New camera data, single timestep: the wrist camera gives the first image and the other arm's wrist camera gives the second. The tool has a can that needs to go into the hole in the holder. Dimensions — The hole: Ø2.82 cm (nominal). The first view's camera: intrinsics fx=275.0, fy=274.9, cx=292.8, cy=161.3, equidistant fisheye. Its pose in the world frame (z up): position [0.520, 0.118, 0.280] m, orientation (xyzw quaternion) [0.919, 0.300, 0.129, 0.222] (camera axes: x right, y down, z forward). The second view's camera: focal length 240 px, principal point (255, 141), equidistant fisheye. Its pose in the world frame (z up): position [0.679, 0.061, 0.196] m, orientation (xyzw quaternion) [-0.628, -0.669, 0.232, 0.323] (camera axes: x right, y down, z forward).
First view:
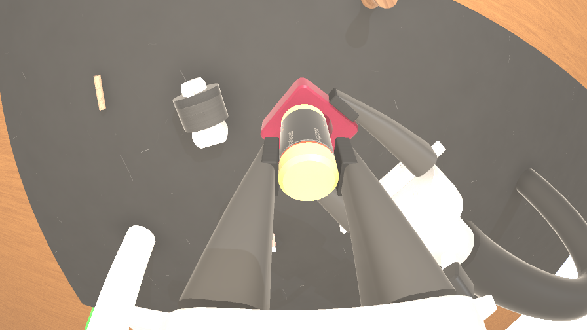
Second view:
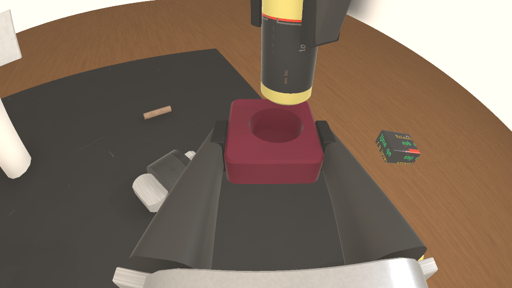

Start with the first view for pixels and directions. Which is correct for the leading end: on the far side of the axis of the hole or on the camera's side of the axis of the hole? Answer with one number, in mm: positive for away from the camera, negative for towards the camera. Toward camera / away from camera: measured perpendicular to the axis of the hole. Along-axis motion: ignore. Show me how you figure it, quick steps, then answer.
The first view: leading end at (303, 123), hole at (310, 129)
The second view: leading end at (285, 93), hole at (276, 124)
Let g be the gap along the axis, d the offset away from the first view's camera, and s the offset to the right in the first view
s ≈ -4.1 mm
In the first view it looks -4.4 mm out along the axis: 0.49 g + 0.87 d + 0.02 s = -4.4
In the second view it looks 16.5 mm out along the axis: 0.78 g - 0.5 d - 0.39 s = 16.5
Solving: g = 11.7 mm, d = -11.6 mm
Answer: -11.6
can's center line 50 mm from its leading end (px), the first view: (308, 177)
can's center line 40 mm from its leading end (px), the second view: (291, 18)
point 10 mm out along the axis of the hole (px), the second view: (277, 108)
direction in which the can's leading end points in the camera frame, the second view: [0.00, 0.73, 0.69]
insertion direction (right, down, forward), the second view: [0.00, 0.73, 0.69]
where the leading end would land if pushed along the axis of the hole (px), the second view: (284, 111)
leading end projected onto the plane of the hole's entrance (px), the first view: (302, 114)
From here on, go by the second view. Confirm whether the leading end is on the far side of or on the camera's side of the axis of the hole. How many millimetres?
far side, 11.6 mm
